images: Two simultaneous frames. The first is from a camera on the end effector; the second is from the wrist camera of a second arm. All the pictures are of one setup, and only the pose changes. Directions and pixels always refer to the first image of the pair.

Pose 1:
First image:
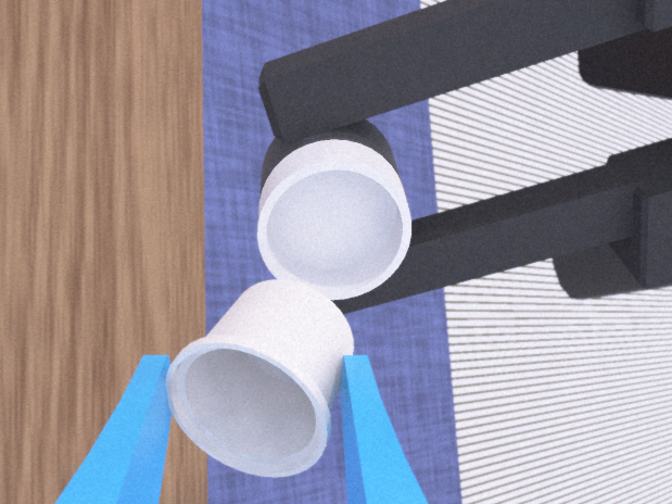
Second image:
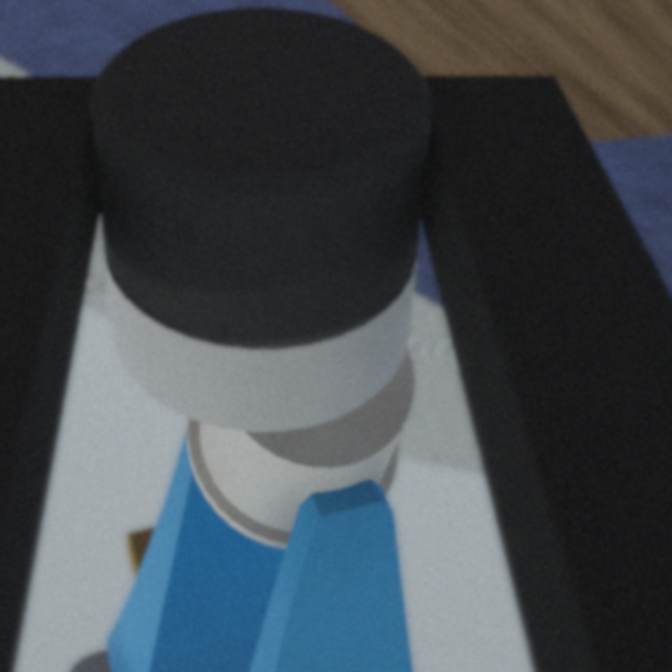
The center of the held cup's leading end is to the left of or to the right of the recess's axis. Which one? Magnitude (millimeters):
8.8 mm left
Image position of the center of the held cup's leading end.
(291, 335)
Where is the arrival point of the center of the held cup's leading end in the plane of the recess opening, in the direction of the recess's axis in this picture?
(291, 279)

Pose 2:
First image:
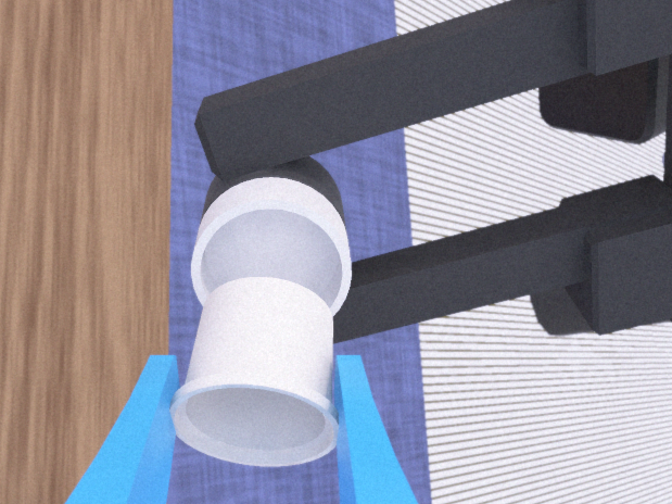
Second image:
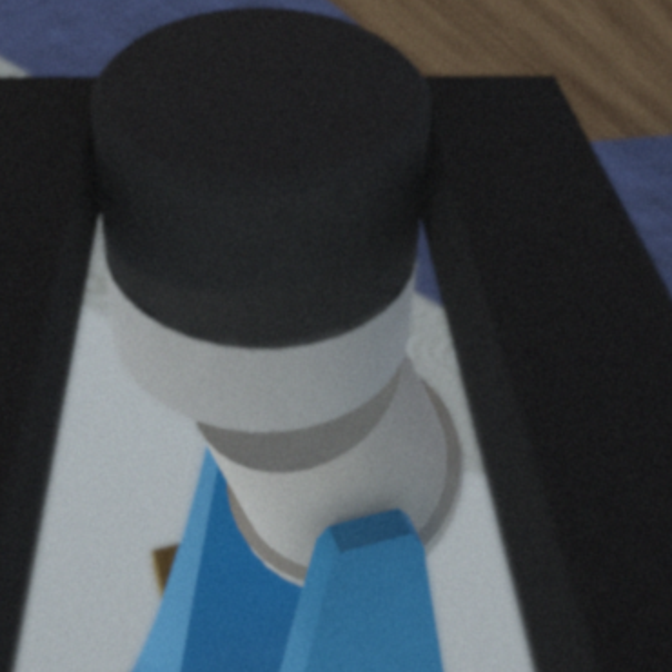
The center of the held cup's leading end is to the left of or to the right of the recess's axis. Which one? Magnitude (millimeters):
0.3 mm left
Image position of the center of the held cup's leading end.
(267, 319)
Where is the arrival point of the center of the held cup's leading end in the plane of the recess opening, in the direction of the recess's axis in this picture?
(269, 293)

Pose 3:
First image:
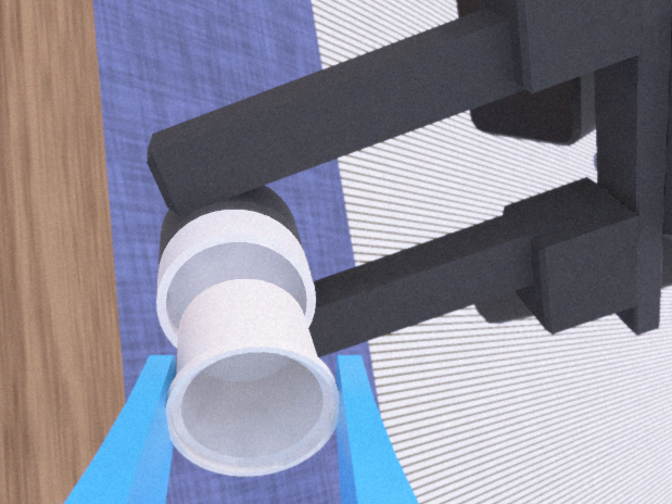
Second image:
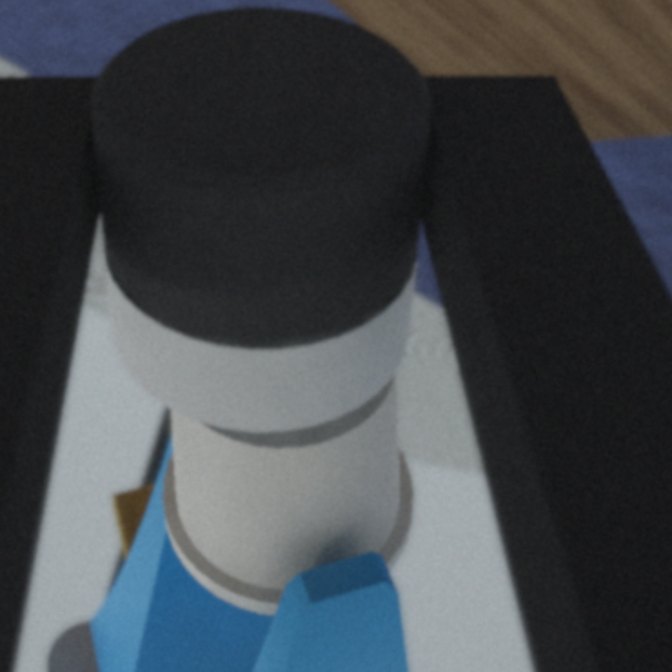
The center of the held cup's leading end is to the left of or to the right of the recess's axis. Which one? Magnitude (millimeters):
0.4 mm right
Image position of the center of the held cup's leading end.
(243, 333)
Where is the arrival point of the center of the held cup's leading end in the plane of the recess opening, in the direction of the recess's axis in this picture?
(240, 316)

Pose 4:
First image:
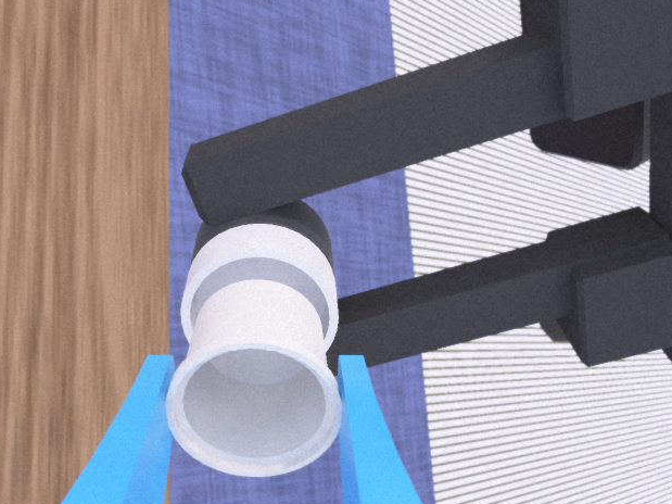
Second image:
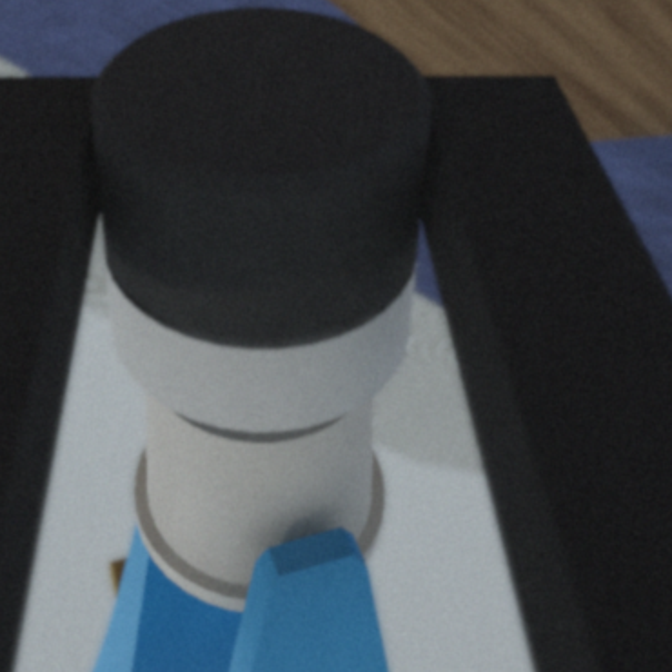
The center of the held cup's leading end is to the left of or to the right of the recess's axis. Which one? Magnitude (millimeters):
0.0 mm
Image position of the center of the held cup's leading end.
(258, 335)
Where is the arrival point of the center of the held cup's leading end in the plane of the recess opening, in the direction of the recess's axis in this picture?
(259, 319)
